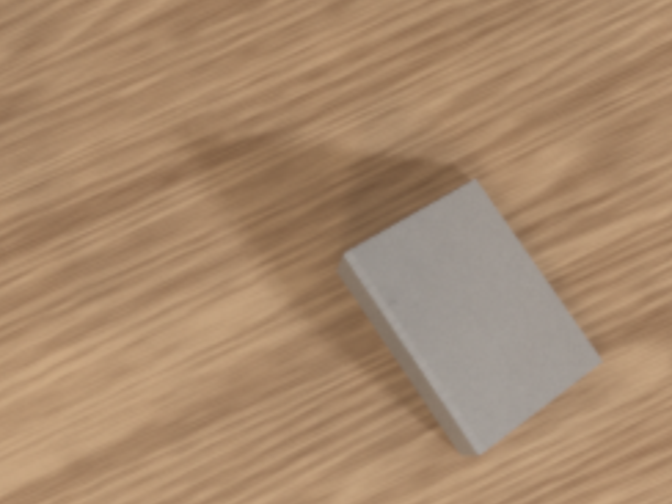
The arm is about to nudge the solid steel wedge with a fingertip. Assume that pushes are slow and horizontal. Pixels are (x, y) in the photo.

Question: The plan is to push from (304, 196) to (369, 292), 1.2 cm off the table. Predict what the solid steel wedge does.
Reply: It slides, and turns counterclockwise by about 10° (seen from above).

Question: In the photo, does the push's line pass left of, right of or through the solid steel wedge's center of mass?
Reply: Left of it

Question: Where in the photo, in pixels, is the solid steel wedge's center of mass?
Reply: (454, 324)

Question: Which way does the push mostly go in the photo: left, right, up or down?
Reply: down
